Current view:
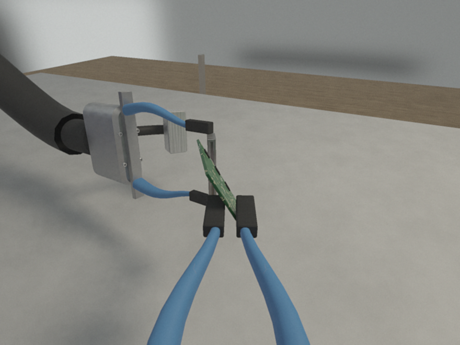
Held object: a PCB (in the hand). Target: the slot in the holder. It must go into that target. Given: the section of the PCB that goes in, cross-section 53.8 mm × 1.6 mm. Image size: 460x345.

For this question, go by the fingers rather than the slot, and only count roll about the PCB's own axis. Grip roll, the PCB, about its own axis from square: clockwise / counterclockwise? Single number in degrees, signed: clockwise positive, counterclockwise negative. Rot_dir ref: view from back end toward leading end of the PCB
-29

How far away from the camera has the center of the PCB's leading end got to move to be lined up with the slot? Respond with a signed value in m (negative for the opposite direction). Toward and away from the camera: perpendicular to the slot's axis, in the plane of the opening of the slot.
0.0119

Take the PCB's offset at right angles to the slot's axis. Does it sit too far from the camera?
No.

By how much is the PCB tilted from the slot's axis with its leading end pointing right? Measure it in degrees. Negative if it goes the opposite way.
-5

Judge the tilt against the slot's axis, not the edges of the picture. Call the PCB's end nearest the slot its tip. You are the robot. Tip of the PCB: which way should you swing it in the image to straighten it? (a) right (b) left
a

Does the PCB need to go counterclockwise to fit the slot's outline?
No
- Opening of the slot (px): (212, 174)
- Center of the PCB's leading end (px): (216, 170)
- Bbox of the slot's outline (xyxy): [210, 142, 214, 204]
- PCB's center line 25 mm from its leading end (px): (222, 184)
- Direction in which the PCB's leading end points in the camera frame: [-0.18, -0.37, 0.91]
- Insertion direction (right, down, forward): [-0.10, -0.35, 0.93]
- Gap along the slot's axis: 0.0232 m
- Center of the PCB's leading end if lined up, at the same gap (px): (213, 185)
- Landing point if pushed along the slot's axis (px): (215, 160)
